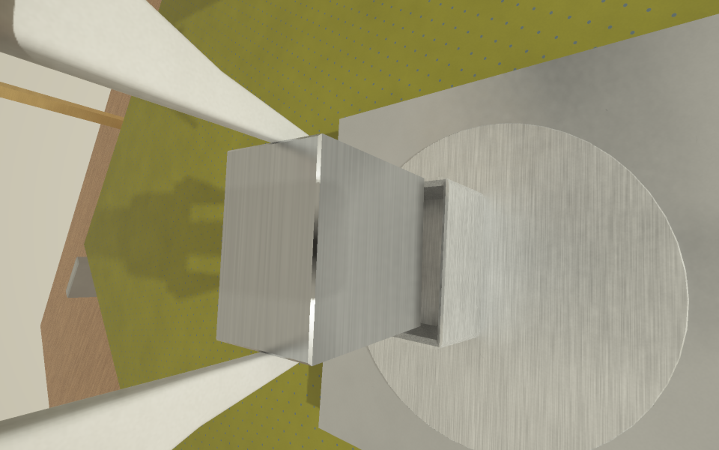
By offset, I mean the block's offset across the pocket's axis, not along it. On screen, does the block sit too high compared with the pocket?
Yes

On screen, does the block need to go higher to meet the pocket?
No

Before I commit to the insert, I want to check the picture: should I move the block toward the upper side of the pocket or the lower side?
Move it toward the lower side in the picture.

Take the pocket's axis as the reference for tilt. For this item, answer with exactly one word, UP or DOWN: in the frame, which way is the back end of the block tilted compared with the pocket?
DOWN

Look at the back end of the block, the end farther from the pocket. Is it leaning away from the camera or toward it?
Toward it
